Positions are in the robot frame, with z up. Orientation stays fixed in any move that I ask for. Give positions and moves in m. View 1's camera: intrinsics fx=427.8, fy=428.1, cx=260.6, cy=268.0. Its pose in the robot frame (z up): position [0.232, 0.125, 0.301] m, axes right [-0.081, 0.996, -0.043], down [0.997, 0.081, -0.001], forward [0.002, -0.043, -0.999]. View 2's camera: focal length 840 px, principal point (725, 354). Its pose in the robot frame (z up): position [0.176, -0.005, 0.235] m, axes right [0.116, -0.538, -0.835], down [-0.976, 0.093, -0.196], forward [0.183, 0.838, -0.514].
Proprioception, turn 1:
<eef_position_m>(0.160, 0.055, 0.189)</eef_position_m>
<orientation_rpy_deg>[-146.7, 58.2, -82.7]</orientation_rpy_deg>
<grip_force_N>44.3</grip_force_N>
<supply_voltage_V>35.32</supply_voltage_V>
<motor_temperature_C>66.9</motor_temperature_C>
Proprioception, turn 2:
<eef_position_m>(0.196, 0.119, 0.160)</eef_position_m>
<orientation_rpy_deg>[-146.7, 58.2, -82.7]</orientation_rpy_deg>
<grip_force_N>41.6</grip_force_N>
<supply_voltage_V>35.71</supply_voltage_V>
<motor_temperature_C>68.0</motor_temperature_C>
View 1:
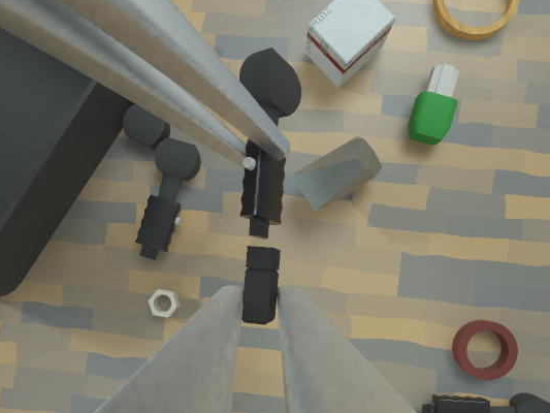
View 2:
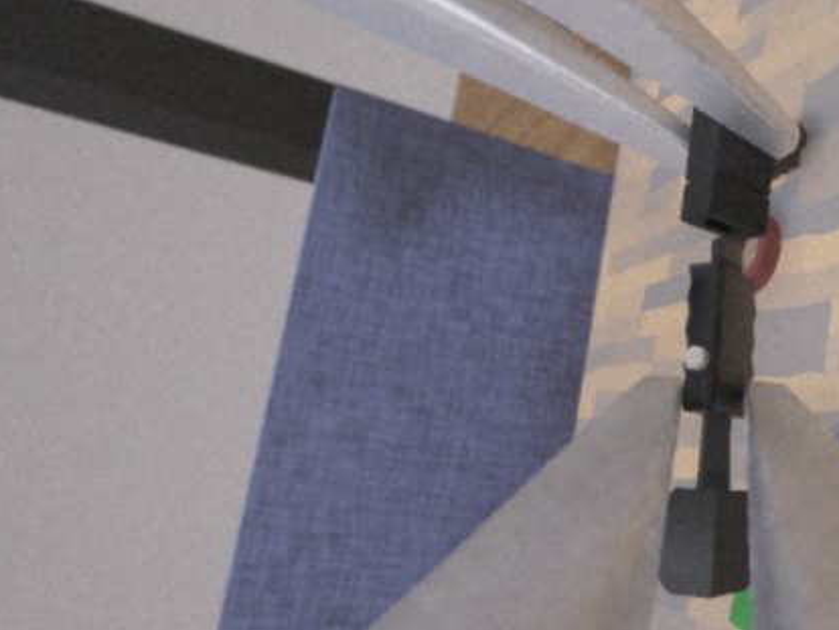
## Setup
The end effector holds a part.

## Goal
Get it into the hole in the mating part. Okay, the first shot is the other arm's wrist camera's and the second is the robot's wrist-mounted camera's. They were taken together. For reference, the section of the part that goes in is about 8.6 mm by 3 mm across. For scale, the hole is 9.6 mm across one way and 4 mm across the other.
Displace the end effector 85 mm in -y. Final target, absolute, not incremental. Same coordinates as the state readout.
(0.196, 0.034, 0.160)

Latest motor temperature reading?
68.0 C
